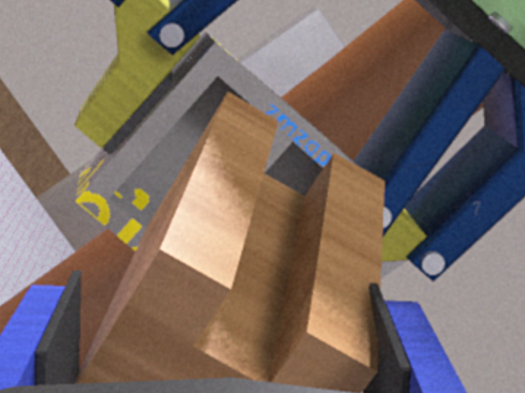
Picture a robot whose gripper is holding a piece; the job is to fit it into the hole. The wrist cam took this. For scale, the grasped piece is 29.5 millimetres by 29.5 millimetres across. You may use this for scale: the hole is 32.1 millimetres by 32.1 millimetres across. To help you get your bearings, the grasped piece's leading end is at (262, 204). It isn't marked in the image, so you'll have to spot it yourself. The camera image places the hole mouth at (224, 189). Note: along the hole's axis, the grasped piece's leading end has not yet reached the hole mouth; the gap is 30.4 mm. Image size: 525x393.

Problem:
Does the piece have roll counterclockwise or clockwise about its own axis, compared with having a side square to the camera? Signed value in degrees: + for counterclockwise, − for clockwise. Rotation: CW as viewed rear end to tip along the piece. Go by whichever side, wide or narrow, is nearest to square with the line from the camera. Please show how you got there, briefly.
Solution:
Across its tip, its midline runs from (186, 161) to (338, 247)
Square to the camera, that would run from (178, 180) to (347, 228)
So it's rolled about 16° clockwise
Answer: -16

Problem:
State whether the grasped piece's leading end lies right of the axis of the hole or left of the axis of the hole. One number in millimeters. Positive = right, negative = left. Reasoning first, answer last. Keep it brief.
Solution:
Tip at (262, 204), hole at (224, 189)
Gap along the axis ≈ 30.4 mm
Pushed straight in, it lands at (241, 166)
Its miss has a component of 17.5 px right
Scale that way ≈ 5.04 px/mm
Offset = 17.5 / 5.04 = 3.5 mm
Answer: +3.5

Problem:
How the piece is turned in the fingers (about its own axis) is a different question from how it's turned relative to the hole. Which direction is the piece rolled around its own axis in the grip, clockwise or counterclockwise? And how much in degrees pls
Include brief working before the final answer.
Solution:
Across its tip, its midline runs from (186, 161) to (338, 247)
Square in the fingers, that would run from (176, 194) to (350, 214)
So it's rolled about 26° clockwise
Answer: Clockwise, 26°

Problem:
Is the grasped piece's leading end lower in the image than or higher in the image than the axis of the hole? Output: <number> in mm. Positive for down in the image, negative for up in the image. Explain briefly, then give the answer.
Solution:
Tip at (262, 204), hole at (224, 189)
Gap along the axis ≈ 30.4 mm
Pushed straight in, it lands at (241, 166)
Its miss has a component of 22.8 px up in the image
Scale that way ≈ 4.97 px/mm
Offset = 22.8 / 4.97 = 4.6 mm
Answer: -4.6

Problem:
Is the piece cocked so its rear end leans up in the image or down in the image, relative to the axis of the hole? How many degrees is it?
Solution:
Down, 13°

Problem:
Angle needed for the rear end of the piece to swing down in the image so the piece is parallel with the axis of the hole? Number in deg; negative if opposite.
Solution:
-13

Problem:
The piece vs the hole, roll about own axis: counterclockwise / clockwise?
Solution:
Counterclockwise

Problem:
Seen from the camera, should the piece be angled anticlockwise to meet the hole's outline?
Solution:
No

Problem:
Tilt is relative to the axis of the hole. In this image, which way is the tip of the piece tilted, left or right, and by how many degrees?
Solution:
Right, 15 degrees

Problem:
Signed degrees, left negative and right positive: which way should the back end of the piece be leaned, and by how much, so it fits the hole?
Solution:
+15°

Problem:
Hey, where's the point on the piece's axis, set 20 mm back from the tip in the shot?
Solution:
(245, 266)

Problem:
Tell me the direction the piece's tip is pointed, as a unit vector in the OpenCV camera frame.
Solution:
[0.16, -0.33, 0.93]

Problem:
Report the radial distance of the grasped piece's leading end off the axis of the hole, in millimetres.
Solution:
5.7 mm
